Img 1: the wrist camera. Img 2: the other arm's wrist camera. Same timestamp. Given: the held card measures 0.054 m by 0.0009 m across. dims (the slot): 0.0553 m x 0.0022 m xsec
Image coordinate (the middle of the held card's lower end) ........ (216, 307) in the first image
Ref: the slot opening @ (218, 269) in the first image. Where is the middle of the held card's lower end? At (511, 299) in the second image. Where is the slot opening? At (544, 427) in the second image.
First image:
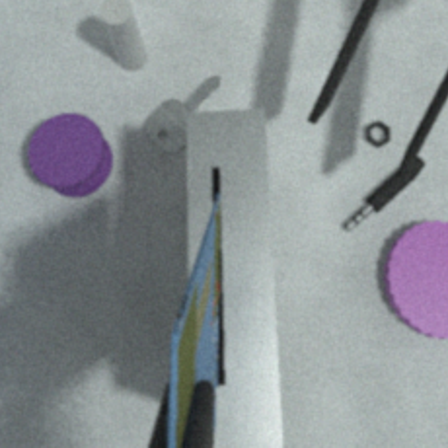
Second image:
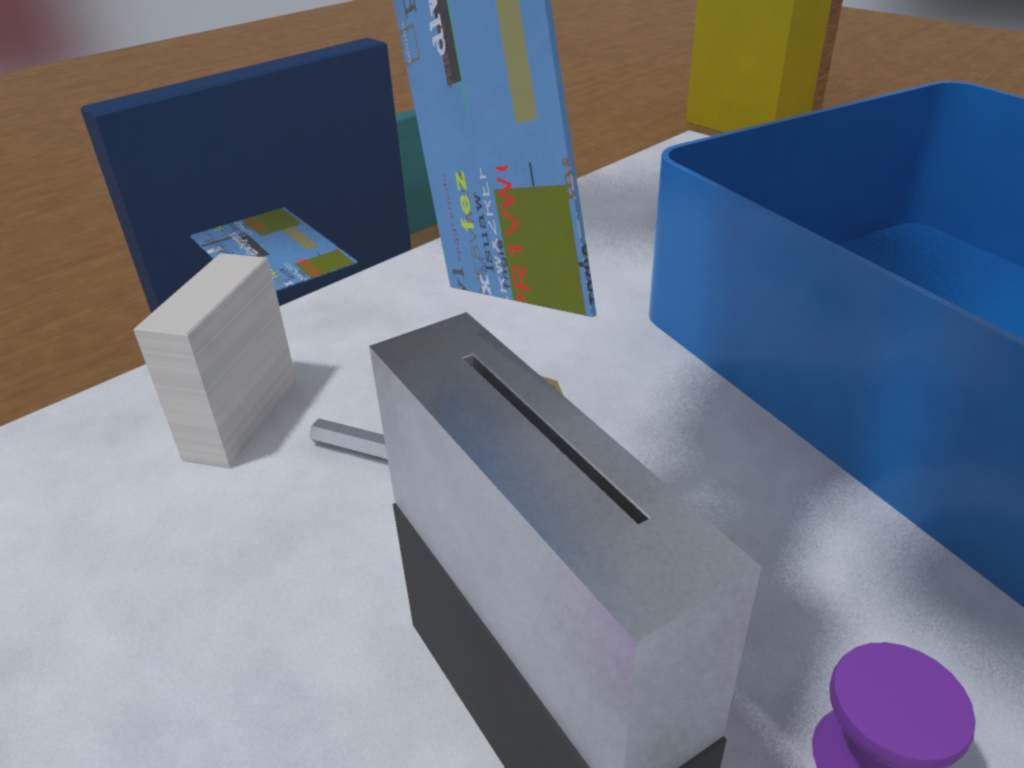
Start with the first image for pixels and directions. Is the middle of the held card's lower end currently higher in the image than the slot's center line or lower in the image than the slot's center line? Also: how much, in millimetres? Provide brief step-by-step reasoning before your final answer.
Tip at (216, 307), slot at (218, 269)
Gap along the axis ≈ 21.6 mm
Pushed straight in, it lands at (218, 309)
Its miss has a component of 40.2 px down in the image
Scale that way ≈ 4.02 px/mm
Offset = 40.2 / 4.02 = 10.0 mm
Answer: lower, 10.0 mm
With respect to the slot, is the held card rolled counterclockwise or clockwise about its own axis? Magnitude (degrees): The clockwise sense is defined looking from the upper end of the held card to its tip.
clockwise, 4°
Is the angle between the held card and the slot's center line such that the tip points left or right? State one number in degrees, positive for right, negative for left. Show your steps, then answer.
Tip at (216, 307)
30 mm back along its center line: (206, 362)
If it were straight, that would be at (213, 303)
The difference has a component of 5.4 px left
At about 4.92 px/mm, that's 5.4 / 4.92 = 1.1 mm
Its upper end leans asin(1.1 / 30) = 2° that way, so its tip points right
Answer: 2
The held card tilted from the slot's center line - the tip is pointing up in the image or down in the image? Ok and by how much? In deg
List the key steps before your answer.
Tip at (216, 307)
30 mm back along its center line: (206, 362)
If it were straight, that would be at (213, 303)
The difference has a component of 58.9 px down in the image
At about 5.48 px/mm, that's 58.9 / 5.48 = 10.7 mm
Its upper end leans asin(10.7 / 30) = 21° that way, so its tip points up in the image
Answer: up, 21°
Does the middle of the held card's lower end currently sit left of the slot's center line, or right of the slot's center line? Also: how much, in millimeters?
right, 0.4 mm
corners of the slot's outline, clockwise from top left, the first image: (212, 168), (219, 168), (224, 383), (216, 384)
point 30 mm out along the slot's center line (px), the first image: (215, 260)
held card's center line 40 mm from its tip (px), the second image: (467, 53)
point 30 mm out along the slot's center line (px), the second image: (542, 280)
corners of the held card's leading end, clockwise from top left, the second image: (452, 288), (457, 287), (591, 315), (586, 316)
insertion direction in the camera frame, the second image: [0.03, 0.80, 0.59]
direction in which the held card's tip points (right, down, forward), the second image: [0.17, 0.94, 0.28]
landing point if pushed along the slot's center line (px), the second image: (515, 399)
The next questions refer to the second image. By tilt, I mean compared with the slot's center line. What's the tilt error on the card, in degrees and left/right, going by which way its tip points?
8° right
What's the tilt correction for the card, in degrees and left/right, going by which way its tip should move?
8° left
